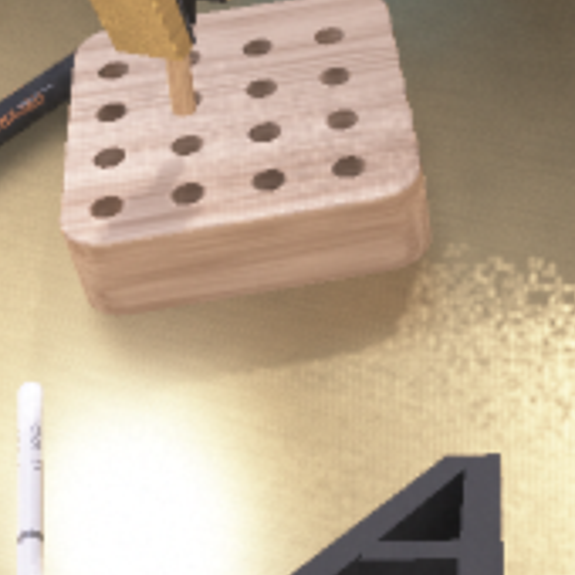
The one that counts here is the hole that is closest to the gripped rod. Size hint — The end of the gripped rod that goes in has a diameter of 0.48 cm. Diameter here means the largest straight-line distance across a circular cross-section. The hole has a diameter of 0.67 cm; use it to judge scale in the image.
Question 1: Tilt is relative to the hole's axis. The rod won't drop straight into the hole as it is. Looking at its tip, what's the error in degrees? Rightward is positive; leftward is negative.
-7°
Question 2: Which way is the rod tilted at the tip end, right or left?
Left
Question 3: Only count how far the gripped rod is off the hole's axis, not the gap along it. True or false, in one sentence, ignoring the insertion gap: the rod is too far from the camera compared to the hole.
True, it is too far from the camera.
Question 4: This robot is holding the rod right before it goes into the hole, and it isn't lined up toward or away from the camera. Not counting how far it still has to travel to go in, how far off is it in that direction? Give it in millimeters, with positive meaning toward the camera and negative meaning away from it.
-1.7 mm
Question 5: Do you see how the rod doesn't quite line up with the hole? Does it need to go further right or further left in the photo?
It needs to go further left.
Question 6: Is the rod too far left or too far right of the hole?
right
